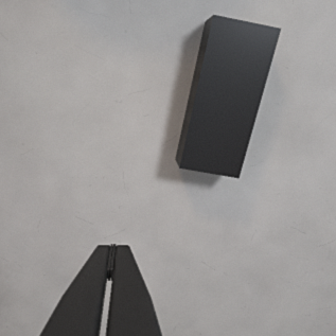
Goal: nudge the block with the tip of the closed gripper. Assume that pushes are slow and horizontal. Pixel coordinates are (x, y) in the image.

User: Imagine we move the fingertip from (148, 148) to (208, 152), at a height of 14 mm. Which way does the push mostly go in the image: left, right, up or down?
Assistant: right

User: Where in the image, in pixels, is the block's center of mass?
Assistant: (222, 101)

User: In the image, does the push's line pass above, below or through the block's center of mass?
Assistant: Below it

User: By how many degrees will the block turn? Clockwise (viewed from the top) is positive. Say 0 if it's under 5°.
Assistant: -26
